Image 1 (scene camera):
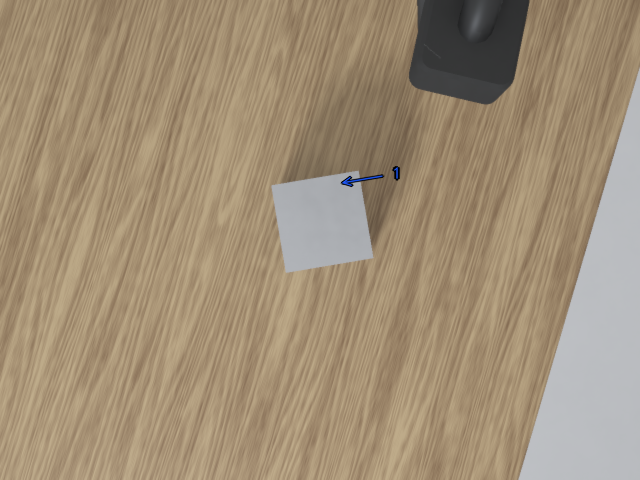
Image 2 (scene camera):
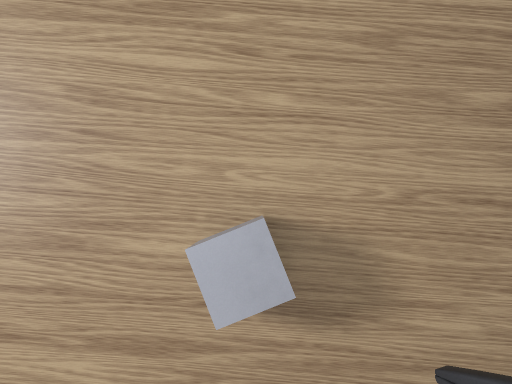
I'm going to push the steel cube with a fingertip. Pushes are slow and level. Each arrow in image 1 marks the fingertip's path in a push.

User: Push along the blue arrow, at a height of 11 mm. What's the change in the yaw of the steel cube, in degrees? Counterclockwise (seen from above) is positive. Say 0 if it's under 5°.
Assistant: 13
